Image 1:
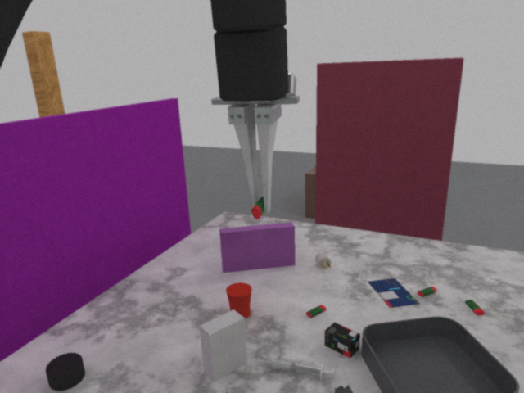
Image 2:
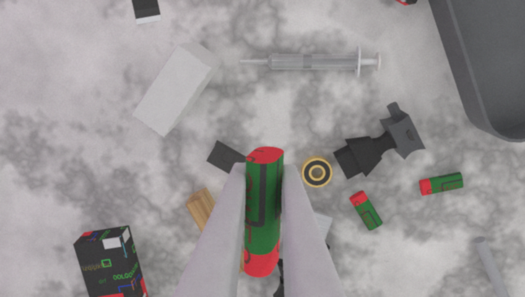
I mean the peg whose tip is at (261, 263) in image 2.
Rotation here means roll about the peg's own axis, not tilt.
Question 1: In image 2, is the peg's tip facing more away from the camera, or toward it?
away
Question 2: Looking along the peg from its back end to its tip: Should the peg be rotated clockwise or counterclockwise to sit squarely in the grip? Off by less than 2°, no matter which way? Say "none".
counterclockwise
